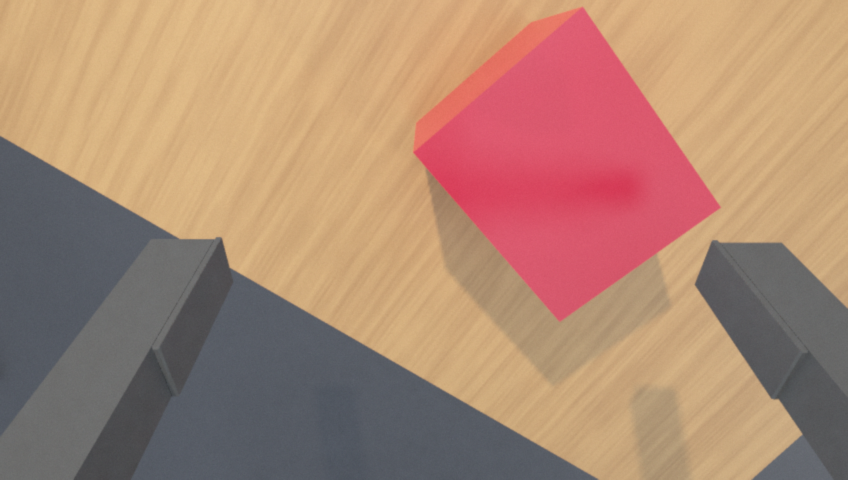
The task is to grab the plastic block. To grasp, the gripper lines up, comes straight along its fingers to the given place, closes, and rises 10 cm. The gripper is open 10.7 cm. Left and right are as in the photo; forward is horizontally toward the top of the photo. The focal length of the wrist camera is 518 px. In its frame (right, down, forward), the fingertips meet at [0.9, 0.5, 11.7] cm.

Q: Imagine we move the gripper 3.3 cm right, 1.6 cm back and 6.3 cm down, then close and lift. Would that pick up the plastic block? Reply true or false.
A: false
